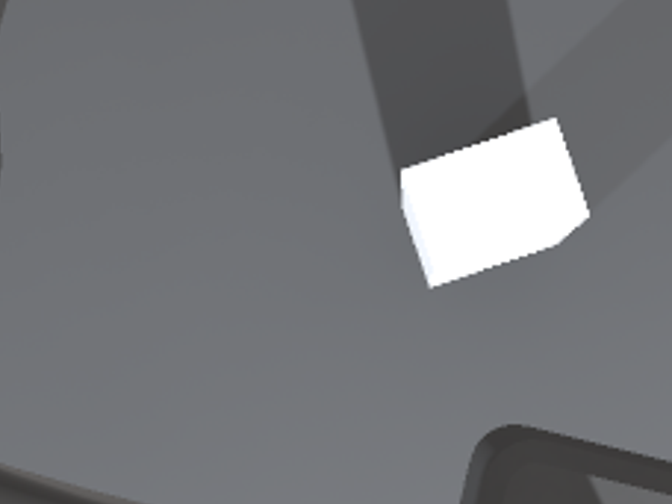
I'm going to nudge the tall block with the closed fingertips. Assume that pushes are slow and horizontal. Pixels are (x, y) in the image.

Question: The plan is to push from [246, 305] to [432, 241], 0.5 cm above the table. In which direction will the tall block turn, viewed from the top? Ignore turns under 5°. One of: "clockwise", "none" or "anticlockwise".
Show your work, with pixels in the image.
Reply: In the image, it goes mostly right.
The center of mass is at [486, 211]. Projected to the push's height, it's at [480, 223].
The push's line passes through the center of mass.
Pushing right, through the center of mass, slides it with almost no turn.
Answer: none
